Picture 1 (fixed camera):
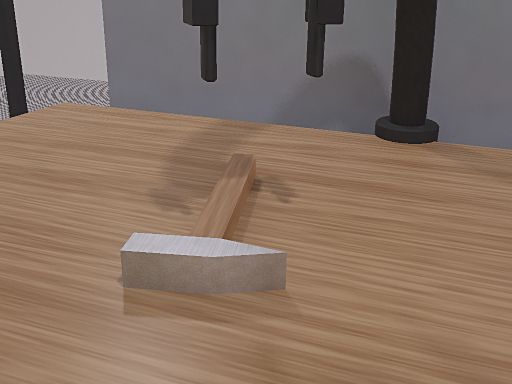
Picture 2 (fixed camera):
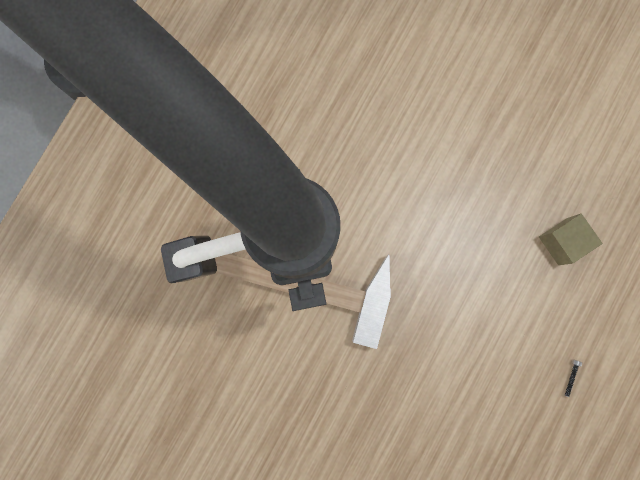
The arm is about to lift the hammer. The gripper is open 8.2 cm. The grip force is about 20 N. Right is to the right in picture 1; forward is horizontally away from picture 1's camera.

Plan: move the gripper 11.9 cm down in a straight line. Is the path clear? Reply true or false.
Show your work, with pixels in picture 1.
Path of the gripper's tip: [263, 77] to [260, 211]
Height above the table: 13.5 cm to 1.6 cm
After 11.3 cm, a finger hits the hammer at [212, 208].
Answer: false
